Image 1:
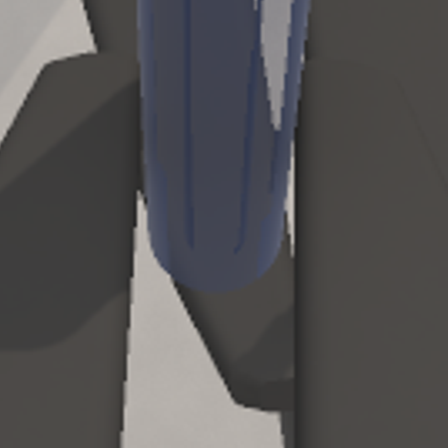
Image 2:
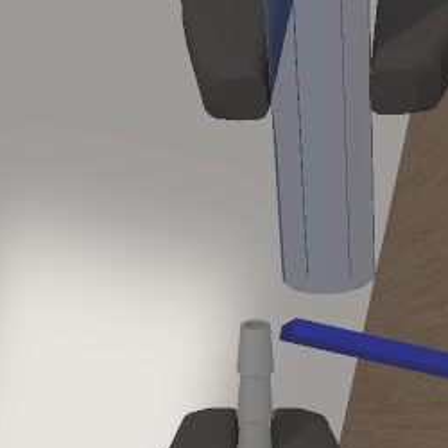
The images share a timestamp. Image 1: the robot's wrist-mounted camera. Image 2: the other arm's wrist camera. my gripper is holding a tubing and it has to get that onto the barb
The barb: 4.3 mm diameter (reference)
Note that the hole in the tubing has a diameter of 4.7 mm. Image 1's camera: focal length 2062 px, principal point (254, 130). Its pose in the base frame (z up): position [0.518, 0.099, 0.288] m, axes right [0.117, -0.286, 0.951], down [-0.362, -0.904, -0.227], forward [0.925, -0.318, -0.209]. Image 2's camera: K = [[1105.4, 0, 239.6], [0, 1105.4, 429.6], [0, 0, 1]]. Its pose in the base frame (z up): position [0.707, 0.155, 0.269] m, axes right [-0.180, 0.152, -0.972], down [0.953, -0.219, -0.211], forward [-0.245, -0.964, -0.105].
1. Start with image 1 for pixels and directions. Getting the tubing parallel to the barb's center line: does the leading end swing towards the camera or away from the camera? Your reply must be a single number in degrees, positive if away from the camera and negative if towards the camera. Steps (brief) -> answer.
If it were straight, the tubing would be seen about 17° from end-on
It's seen about 21° from end-on
Its back end leans 21 - 17 = 4° away from the camera, so its leading end points towards the camera
Answer: 4
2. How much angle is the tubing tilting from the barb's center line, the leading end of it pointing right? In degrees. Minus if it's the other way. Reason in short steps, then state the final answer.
Leading end at (215, 230)
30 mm back along its center line: (221, 55)
If it were straight, that would be at (187, 90)
The difference has a component of 37.3 px right
At about 16.11 px/mm, that's 37.3 / 16.11 = 2.3 mm
Its back end leans asin(2.3 / 30) = 4° that way, so its leading end points left
Answer: -4
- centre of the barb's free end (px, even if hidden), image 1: (322, 247)
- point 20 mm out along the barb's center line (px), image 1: (319, 166)
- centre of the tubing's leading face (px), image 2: (328, 277)
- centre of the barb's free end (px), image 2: (255, 324)
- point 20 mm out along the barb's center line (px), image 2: (257, 145)
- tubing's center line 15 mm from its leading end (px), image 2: (323, 141)
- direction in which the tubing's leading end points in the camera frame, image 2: [0.08, 0.87, 0.49]
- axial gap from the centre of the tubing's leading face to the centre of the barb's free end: 5.9 mm
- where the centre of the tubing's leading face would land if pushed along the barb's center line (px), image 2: (326, 327)
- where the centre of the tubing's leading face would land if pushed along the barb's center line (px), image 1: (219, 252)
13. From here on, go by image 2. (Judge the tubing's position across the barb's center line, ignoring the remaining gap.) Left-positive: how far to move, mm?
8.0 mm
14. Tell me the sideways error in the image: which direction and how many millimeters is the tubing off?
Right, 8.0 mm
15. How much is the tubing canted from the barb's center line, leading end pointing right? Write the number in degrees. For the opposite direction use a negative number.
4
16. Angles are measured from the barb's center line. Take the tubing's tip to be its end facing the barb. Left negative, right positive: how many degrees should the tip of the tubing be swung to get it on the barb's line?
-4°
